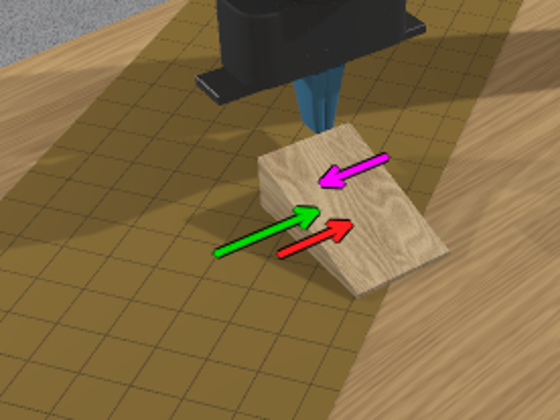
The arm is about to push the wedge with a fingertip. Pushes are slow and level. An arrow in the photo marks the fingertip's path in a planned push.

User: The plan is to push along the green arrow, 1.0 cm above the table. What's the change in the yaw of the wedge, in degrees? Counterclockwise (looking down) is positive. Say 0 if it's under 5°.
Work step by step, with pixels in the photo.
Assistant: The push goes from (217, 253) to (315, 211).
In the photo, it goes mostly right.
The center of mass is at (339, 201).
The push's line passes through the center of mass.
Pushing right, through the center of mass, slides it with almost no turn.
Answer: 0
